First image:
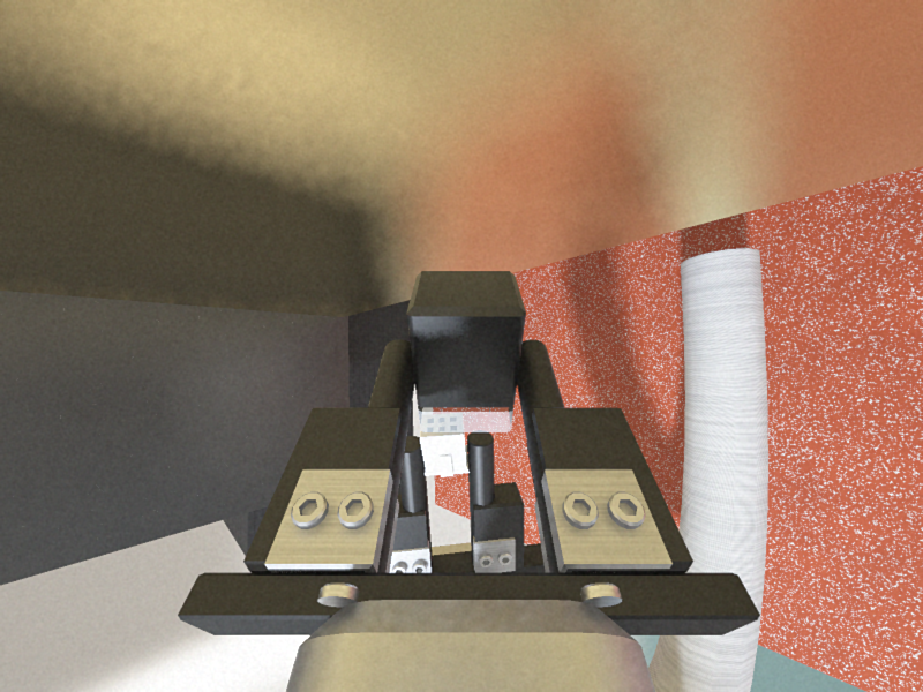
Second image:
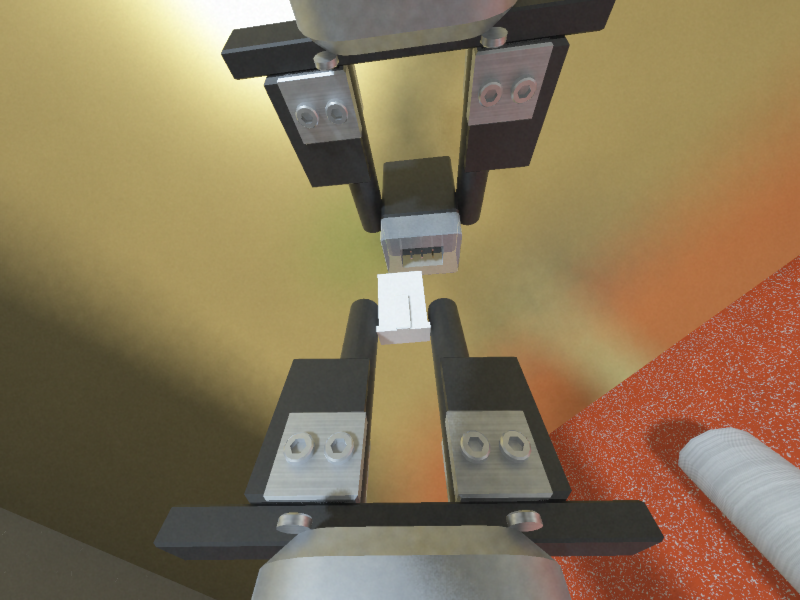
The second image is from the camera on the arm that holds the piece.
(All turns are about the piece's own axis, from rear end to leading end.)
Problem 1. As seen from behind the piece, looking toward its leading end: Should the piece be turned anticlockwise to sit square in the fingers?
No
